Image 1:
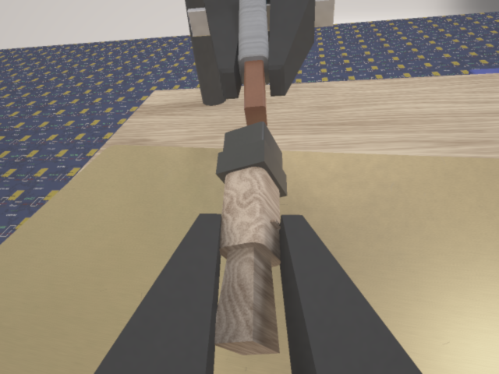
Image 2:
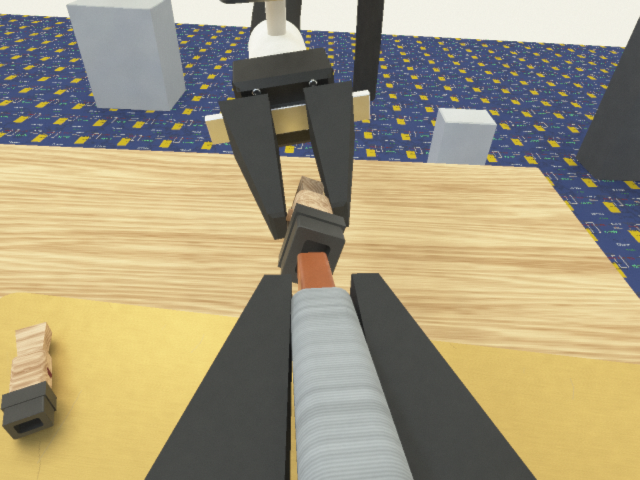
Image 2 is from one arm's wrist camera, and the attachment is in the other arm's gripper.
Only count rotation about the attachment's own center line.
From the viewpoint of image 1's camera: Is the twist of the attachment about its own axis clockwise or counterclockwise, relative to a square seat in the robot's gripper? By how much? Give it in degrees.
Counterclockwise, 27.6°
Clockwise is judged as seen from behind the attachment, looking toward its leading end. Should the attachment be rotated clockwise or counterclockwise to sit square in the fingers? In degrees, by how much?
Clockwise, 27.6°
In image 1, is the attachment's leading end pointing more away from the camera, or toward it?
Away
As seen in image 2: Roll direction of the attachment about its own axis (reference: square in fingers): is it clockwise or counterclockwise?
Clockwise
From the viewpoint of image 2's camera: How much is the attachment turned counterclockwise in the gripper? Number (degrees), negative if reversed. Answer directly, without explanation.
-27.6
